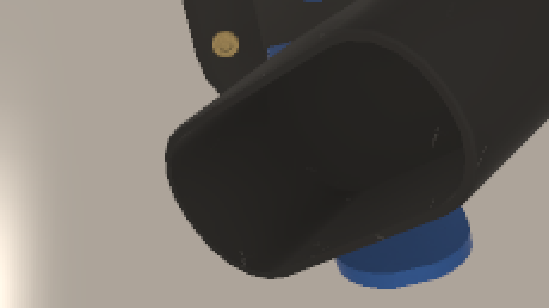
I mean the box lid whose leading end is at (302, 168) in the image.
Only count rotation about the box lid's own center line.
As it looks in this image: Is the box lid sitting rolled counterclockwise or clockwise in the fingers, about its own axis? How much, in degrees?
counterclockwise, 27°
